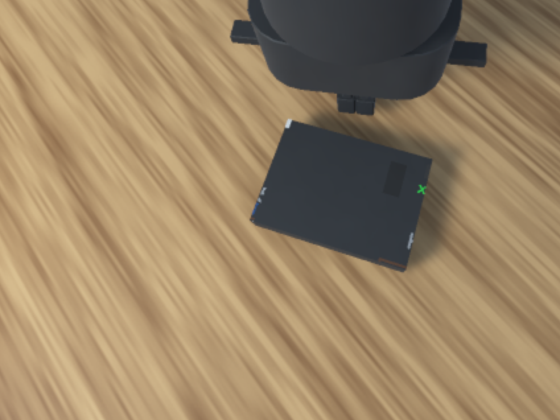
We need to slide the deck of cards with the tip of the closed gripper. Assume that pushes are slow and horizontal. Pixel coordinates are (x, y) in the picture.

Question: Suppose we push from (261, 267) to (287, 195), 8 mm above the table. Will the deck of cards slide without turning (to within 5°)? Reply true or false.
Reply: false
